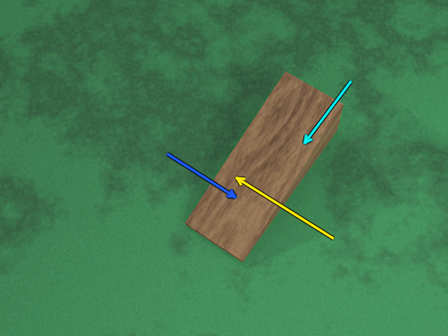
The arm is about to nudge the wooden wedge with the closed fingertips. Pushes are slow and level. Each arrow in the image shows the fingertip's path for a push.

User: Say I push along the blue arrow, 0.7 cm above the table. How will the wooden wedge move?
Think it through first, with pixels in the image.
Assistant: The push goes from (167, 154) to (234, 196).
In the image, it goes mostly right.
The center of mass is at (278, 150).
The push's line passes below the center of mass.
Pushing right, below the center of mass, turns it counterclockwise.
Answer: It slides, and turns counterclockwise by about 20° (seen from above).
